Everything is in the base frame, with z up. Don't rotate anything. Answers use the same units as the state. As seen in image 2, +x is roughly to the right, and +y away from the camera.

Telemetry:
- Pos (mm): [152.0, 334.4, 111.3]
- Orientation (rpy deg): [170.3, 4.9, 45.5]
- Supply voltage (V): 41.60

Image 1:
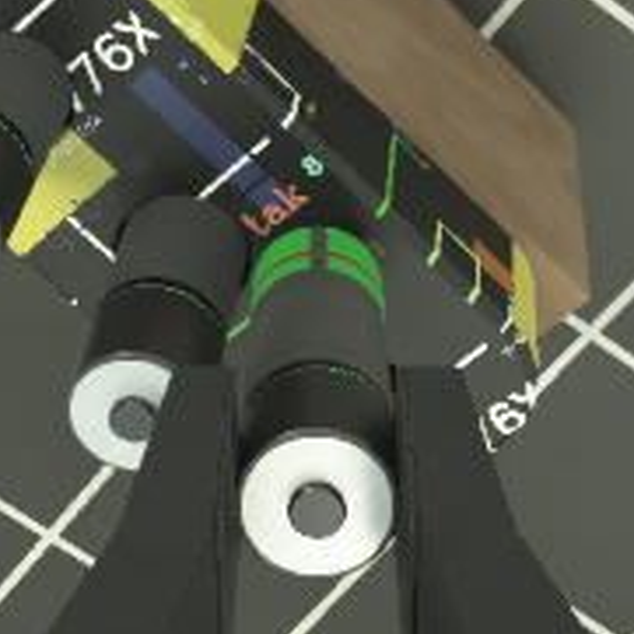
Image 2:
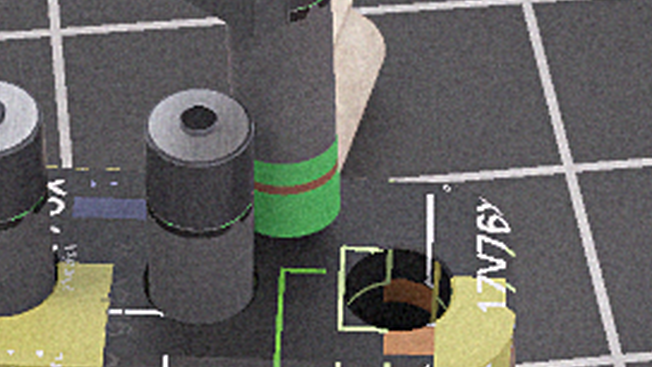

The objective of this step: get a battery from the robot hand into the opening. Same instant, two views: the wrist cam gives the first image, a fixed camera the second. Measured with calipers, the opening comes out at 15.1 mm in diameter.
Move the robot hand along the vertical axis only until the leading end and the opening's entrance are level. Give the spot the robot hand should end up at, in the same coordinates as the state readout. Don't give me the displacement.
[152.0, 334.4, 107.4]
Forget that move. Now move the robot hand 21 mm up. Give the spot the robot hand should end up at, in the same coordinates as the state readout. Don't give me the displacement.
[152.0, 334.4, 132.3]
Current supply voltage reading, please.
41.60 V
